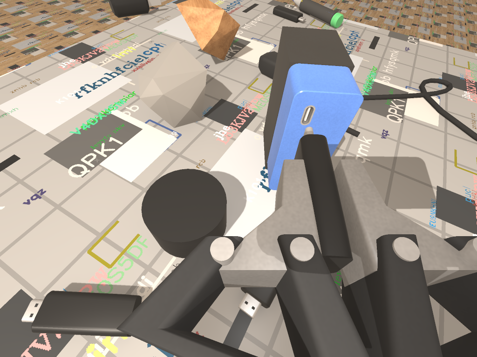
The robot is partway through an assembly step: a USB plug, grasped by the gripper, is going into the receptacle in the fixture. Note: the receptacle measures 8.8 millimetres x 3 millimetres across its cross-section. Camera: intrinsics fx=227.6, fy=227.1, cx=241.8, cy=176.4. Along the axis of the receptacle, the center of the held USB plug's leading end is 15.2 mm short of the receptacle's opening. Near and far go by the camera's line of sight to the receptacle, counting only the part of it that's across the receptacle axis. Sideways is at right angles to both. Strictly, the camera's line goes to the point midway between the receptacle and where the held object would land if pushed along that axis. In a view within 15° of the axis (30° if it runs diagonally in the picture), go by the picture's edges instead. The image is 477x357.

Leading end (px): (306, 135)
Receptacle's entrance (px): (307, 115)
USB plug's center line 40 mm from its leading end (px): (324, 246)
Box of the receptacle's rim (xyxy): [301, 106, 313, 123]
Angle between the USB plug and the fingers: 3°
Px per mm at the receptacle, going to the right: 2.6
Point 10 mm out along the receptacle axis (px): (311, 132)
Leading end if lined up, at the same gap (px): (313, 142)
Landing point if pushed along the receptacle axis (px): (301, 108)
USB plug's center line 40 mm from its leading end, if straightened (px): (330, 247)

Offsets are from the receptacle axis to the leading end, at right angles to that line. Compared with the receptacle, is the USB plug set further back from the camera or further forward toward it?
Further forward

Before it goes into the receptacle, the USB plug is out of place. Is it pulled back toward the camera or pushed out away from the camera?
Pulled back

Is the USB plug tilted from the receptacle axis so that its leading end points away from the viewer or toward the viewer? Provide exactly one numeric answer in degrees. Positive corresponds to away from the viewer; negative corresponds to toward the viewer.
1

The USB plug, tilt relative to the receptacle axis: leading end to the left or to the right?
Right

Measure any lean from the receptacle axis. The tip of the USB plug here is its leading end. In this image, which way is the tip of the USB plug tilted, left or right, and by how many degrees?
Right, 2 degrees

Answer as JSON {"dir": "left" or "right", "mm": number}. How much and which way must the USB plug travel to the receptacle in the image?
{"dir": "right", "mm": 2}

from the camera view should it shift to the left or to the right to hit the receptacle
to the right

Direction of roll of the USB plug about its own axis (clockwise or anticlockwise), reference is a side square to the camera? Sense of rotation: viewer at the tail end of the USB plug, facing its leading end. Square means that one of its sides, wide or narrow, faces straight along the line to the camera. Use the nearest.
Clockwise
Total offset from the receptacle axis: 5 mm
